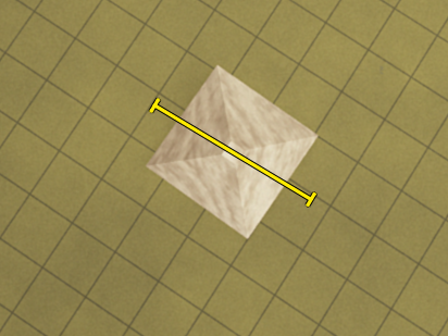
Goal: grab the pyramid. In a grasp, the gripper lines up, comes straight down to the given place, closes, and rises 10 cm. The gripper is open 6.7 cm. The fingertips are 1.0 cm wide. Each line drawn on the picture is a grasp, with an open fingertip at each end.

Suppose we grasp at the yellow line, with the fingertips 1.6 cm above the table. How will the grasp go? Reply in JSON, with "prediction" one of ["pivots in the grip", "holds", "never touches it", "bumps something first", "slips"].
{"prediction": "slips"}
